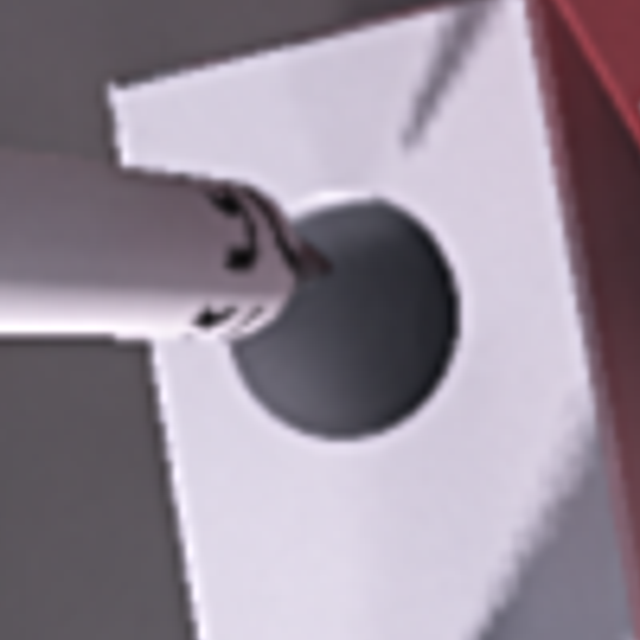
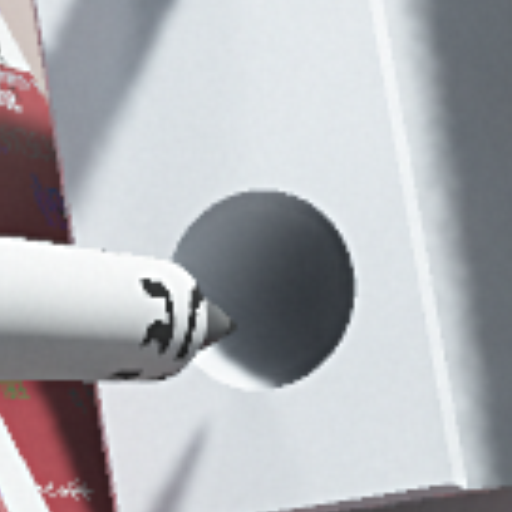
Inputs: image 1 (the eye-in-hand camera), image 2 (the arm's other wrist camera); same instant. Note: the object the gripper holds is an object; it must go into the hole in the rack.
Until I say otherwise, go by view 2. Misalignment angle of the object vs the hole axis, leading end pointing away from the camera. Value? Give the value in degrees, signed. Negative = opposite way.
0
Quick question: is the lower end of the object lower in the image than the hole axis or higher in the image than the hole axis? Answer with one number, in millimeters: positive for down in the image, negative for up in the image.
+3.5
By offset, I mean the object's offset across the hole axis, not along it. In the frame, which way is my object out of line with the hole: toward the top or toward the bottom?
bottom
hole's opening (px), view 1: [340, 316]
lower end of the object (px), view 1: [326, 266]
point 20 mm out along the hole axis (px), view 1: [231, 312]
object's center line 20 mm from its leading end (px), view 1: [214, 257]
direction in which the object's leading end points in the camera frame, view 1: [0.47, 0.00, 0.88]
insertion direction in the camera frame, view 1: [0.47, 0.00, 0.88]
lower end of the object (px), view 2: [232, 326]
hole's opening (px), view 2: [258, 289]
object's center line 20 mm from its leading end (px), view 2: [140, 319]
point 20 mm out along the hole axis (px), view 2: [172, 279]
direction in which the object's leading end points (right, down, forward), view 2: [0.48, 0.00, 0.88]
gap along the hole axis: 4.7 mm
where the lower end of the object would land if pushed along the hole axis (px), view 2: [251, 328]
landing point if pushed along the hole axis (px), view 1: [350, 268]
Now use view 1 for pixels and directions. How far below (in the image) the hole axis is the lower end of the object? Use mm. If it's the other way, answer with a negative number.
-3.5
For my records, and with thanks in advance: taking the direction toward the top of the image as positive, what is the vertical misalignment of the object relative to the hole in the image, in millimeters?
+3.5 mm
